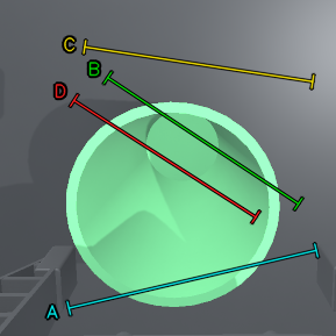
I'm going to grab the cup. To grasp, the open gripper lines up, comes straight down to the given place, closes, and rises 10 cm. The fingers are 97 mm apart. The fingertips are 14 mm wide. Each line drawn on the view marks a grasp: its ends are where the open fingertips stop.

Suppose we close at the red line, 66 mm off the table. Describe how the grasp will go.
It's held firmly, and lifts cleanly.
